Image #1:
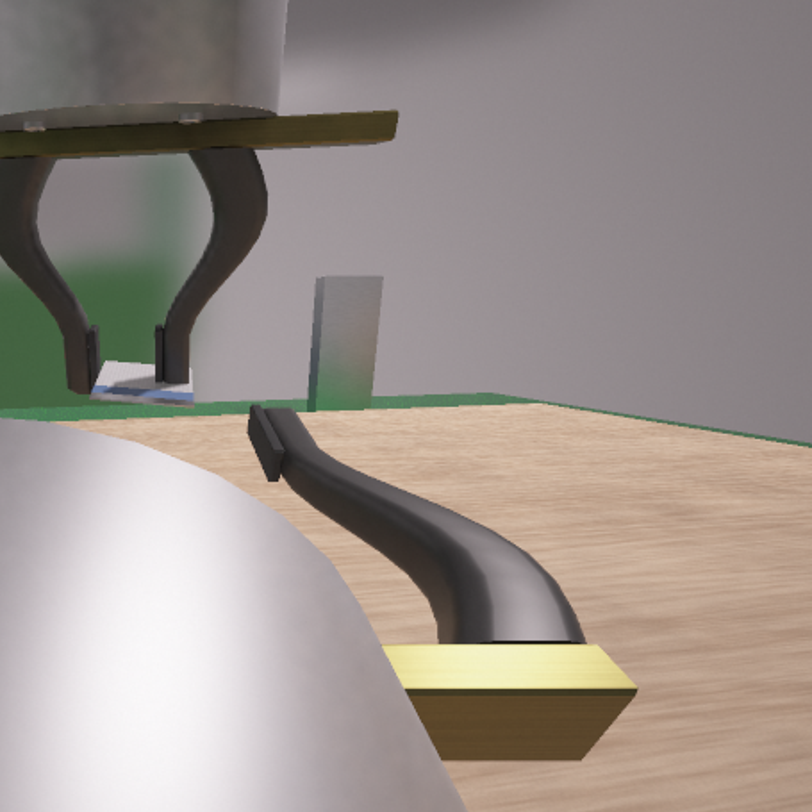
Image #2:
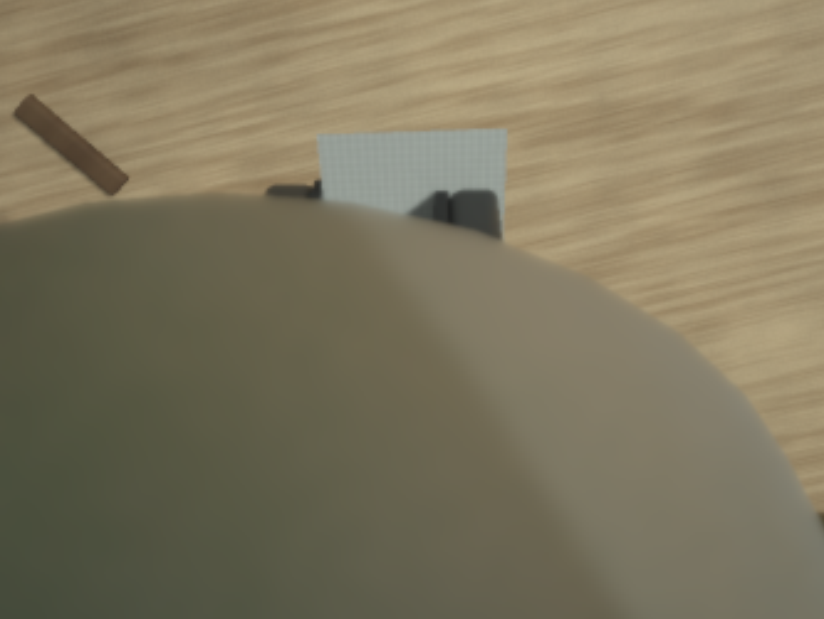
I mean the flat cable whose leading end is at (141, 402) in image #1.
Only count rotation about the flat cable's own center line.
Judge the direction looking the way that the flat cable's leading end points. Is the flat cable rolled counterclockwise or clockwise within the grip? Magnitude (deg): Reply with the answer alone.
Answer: counterclockwise, 5 degrees
